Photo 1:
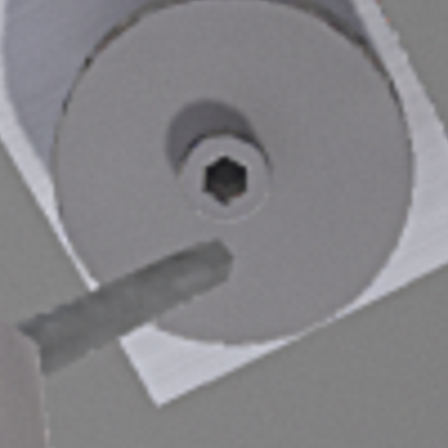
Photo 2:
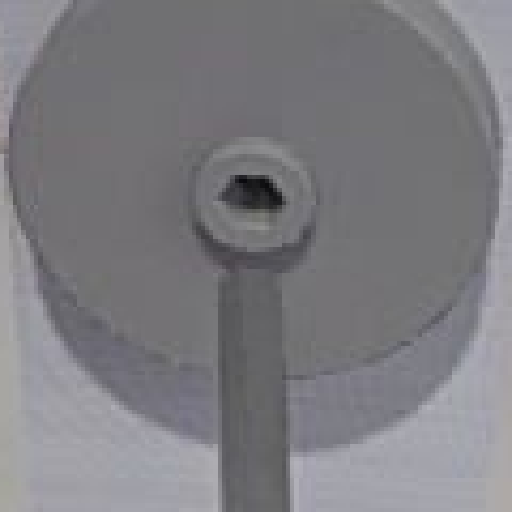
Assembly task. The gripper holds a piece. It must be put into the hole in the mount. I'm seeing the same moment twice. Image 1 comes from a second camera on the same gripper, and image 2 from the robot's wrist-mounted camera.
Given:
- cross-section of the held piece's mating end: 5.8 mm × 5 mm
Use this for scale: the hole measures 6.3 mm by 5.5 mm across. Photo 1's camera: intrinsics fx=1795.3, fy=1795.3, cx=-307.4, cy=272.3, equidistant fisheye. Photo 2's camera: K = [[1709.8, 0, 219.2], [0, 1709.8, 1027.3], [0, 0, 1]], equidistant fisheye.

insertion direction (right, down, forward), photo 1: [0.31, -0.32, 0.90]
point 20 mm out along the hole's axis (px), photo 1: [220, 224]
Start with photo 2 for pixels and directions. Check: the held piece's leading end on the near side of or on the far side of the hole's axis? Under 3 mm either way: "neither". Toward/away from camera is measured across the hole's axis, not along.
near side
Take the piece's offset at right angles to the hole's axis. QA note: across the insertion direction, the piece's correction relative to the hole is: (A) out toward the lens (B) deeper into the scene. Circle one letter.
B
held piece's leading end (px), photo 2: [249, 285]
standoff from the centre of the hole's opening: 21 mm
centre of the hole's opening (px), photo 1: [225, 179]
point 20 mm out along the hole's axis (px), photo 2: [219, 308]
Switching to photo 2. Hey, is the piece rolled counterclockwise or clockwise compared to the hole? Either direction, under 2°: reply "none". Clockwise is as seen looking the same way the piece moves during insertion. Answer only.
clockwise
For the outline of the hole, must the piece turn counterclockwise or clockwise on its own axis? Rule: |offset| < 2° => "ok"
counterclockwise
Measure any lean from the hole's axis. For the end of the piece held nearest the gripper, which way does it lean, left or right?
right
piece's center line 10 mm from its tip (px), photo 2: [251, 371]
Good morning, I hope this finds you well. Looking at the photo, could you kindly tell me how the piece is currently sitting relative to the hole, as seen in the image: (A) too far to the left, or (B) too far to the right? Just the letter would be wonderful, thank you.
B
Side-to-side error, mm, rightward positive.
2 mm
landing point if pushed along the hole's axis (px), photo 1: [219, 210]
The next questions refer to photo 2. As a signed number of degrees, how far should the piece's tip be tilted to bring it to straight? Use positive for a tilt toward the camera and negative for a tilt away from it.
-13°
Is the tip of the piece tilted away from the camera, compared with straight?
No
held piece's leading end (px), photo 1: [213, 261]
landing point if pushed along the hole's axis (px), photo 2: [280, 174]
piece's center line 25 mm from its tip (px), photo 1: [143, 296]
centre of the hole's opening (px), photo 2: [251, 202]
